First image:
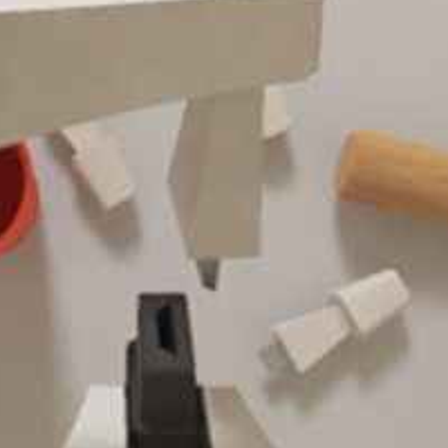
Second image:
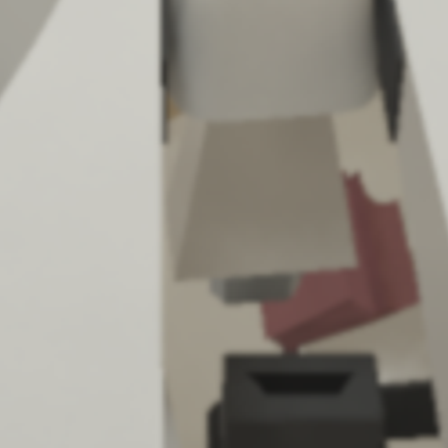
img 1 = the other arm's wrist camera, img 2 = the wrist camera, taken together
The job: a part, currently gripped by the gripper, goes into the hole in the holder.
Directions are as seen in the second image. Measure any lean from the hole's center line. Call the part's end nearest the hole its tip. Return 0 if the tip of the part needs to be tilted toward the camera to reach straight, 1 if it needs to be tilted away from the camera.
1
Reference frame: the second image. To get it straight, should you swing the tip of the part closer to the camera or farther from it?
farther
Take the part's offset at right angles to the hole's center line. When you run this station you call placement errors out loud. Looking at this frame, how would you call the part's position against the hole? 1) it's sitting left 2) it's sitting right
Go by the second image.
1
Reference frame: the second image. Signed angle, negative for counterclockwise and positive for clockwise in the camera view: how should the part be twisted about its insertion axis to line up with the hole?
4.7°
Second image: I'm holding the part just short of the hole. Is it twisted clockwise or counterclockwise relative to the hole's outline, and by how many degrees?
Counterclockwise, 4.7 degrees.
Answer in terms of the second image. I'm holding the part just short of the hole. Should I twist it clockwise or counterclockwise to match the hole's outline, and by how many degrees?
Clockwise, 4.7 degrees.
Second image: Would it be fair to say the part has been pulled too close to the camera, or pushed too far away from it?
pushed
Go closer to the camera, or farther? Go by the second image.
Closer.
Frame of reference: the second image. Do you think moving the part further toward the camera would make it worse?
No
